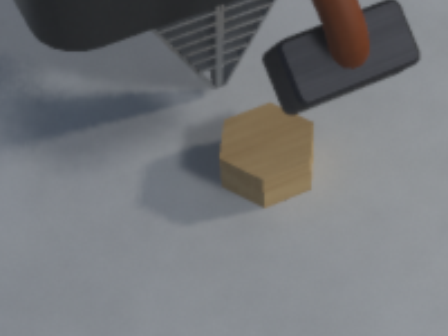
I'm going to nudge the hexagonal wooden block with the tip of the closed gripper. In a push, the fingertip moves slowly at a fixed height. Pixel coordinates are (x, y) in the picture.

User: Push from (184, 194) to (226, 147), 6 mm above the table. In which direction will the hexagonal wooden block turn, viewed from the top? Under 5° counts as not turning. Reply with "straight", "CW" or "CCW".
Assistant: CW
